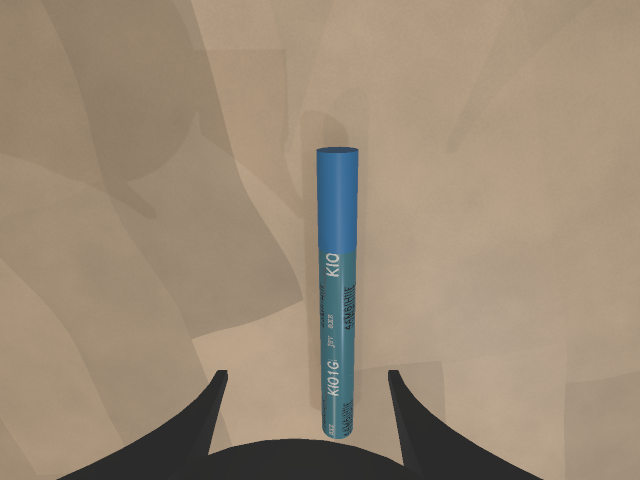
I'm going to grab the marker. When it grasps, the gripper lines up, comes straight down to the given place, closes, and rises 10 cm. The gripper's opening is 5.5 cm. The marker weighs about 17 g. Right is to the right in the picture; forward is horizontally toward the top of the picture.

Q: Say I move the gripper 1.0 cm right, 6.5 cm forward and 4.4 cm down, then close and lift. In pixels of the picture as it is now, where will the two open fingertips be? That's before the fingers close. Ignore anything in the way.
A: (263, 161) and (405, 161)

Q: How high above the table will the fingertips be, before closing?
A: 0.8 cm

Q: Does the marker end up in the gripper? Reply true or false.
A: true

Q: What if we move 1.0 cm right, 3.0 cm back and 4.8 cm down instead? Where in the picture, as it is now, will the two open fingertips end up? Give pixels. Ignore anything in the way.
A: (274, 355) and (388, 355)

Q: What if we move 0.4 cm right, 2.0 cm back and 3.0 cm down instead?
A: (256, 364) and (383, 364)
